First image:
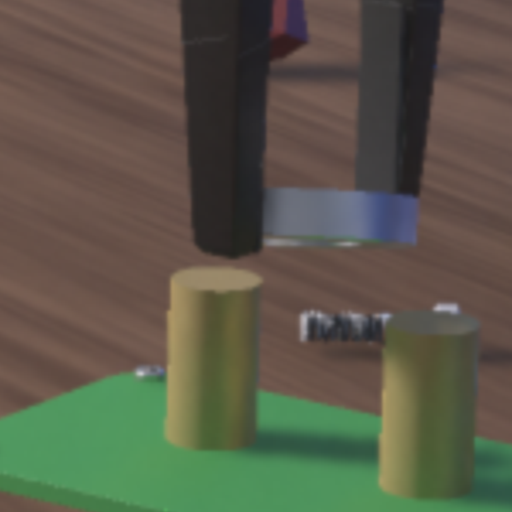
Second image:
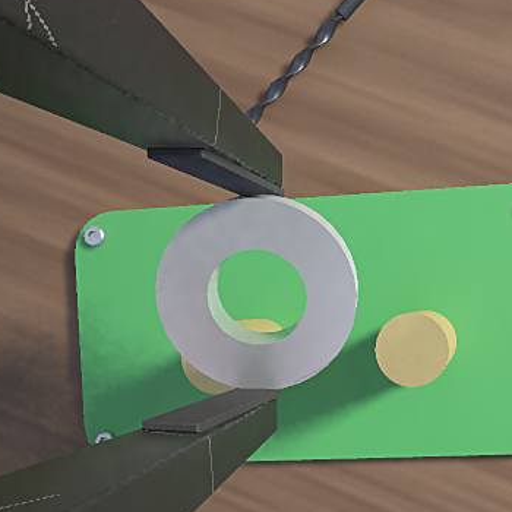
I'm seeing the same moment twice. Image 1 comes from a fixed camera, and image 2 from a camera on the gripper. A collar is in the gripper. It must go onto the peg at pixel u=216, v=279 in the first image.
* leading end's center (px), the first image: [306, 243]
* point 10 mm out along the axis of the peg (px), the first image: [218, 212]
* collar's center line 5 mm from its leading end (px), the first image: [307, 207]
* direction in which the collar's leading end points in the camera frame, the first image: [-0.04, 0.99, -0.15]
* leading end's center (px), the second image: [264, 288]
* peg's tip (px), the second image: [412, 349]
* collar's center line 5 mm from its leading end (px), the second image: [259, 295]
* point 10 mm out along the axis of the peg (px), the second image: [404, 354]
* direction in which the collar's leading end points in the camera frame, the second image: [-0.07, -0.25, 0.96]
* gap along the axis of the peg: 11.6 mm
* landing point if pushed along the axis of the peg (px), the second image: [286, 289]
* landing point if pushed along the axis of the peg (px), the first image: [303, 323]
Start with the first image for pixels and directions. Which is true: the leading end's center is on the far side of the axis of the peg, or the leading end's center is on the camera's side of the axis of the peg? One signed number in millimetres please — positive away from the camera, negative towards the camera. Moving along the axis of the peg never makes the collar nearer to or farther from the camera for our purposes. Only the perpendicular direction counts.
-22.4
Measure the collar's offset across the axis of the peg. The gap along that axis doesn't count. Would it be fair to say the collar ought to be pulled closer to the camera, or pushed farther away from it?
pushed
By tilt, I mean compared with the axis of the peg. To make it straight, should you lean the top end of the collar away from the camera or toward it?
toward
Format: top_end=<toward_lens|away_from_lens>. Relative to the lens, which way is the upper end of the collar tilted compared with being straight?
top_end=away_from_lens
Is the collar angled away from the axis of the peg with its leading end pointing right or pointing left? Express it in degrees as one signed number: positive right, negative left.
0
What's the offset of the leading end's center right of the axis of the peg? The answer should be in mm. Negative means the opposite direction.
12.7
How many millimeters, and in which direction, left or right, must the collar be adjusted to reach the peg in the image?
12.7 mm, left
